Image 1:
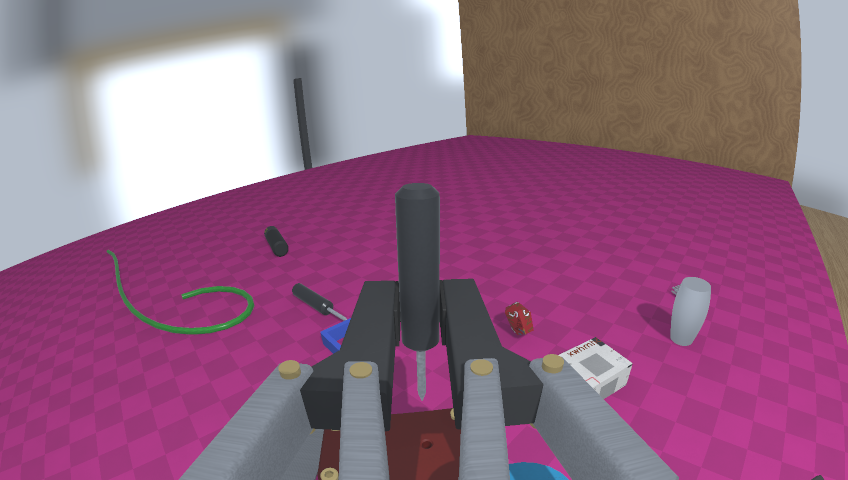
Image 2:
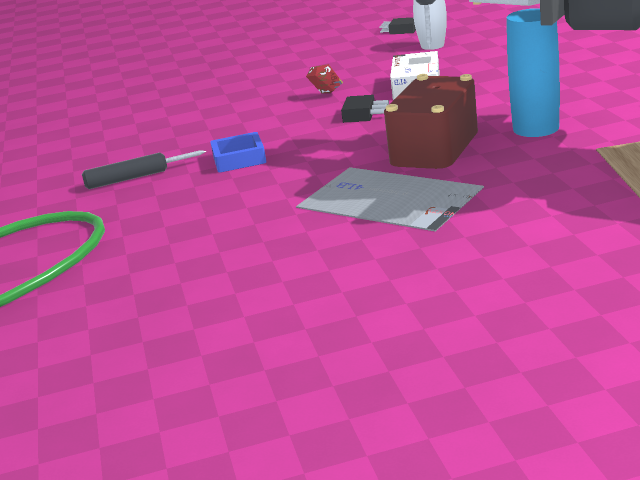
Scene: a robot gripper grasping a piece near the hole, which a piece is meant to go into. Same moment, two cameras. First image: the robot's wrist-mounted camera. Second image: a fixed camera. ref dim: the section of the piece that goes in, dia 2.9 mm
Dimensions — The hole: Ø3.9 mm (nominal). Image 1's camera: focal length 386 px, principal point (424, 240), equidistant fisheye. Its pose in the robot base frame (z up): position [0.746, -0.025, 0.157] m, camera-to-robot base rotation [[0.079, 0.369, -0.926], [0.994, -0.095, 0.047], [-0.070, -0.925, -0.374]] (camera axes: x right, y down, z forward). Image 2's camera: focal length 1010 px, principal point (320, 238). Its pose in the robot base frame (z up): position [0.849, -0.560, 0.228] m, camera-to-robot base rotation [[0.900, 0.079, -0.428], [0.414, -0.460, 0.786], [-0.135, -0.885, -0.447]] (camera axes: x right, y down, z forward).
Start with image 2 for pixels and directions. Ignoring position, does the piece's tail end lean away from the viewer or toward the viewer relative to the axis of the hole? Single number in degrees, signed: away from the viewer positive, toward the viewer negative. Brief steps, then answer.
If it were straight, the piece would be seen about 73° from end-on
It's seen about 76° from end-on
Its tail end leans 76 - 73 = 3° away from the viewer, so its bottom points toward the viewer
Answer: 3
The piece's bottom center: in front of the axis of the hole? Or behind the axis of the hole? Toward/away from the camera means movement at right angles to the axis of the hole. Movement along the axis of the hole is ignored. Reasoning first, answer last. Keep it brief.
Image 2: bottom at (429, 48), hole at (436, 87)
Image 1: bottom at (422, 400), hole at (426, 443)
Let g be the gap along the axis, d the offset away from image 2's camera, and s the offset to the right in image 2
s ≈ -1.8 mm
In image 2 it looks 22.4 mm out along the axis: 0.95 g + 0.32 d = 22.4
In image 1 it looks 0.1 mm across the axis (right is positive): 0.94 d + 0.35 s = 0.1
Solving: g = 23.3 mm, d = 0.8 mm
Answer: behind
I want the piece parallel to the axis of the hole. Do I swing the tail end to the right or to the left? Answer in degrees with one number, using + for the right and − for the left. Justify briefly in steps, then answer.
Bottom at (429, 48)
20 mm back along its center line: (427, 13)
If it were straight, that would be at (426, 14)
The difference has a component of 0.7 px to the right
At about 1.77 px/mm, that's 0.7 / 1.77 = 0.4 mm
Its tail end leans asin(0.4 / 20) = 1° that way, so its bottom points to the left
Answer: -1
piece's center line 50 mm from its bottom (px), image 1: (419, 277)
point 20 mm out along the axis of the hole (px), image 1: (423, 410)
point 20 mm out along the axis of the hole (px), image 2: (433, 54)
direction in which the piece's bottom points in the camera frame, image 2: [0.11, 0.91, 0.40]
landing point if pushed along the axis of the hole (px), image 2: (433, 87)
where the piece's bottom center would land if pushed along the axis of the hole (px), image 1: (426, 440)
